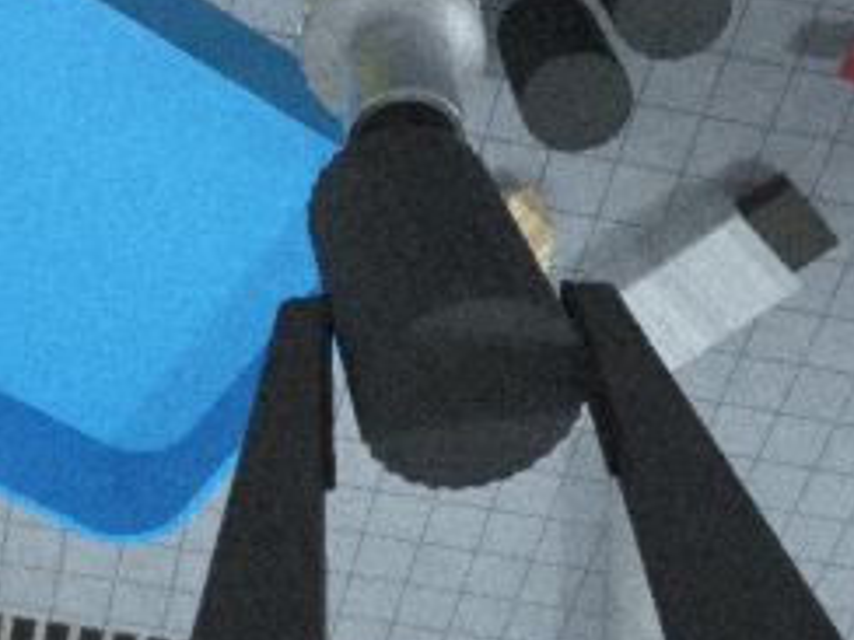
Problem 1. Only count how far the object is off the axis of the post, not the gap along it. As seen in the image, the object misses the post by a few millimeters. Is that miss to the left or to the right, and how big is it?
To the left, 1.7 mm
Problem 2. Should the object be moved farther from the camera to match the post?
No
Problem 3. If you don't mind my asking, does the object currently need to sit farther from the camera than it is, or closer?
closer
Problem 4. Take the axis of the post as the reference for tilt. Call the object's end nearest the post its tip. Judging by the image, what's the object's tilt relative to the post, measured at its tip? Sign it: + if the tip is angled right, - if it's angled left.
-8.7°
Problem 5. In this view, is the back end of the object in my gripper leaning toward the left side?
No
